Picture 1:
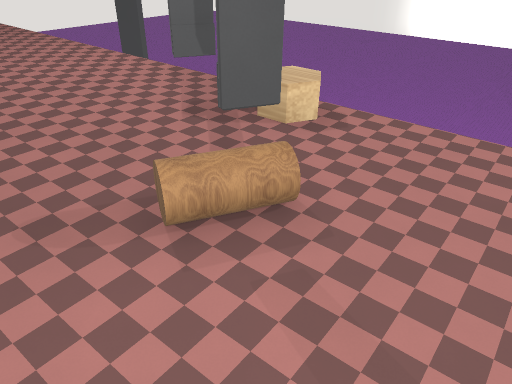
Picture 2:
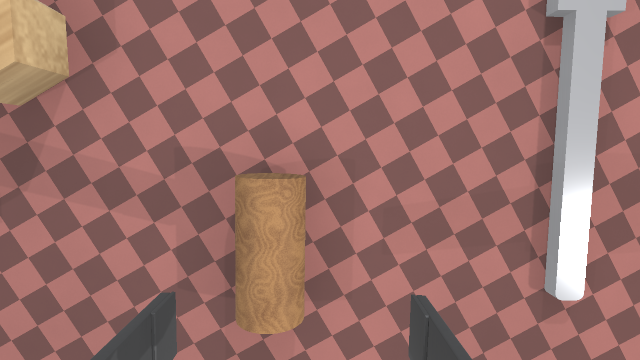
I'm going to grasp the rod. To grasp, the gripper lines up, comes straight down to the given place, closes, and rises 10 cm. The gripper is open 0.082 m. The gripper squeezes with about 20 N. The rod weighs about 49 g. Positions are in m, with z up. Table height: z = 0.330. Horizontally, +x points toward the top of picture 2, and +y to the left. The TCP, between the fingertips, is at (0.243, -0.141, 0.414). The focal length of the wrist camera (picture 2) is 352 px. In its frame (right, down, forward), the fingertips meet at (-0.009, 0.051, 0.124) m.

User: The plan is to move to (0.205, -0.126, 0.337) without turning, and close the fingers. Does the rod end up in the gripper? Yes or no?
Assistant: Yes

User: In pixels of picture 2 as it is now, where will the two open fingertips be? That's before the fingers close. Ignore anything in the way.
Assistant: (206, 319) and (347, 320)

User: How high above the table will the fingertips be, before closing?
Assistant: 0.007 m

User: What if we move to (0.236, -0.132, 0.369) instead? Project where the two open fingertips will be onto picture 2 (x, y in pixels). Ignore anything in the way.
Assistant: (196, 290) and (367, 292)

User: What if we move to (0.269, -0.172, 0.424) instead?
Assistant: (260, 260) and (517, 264)
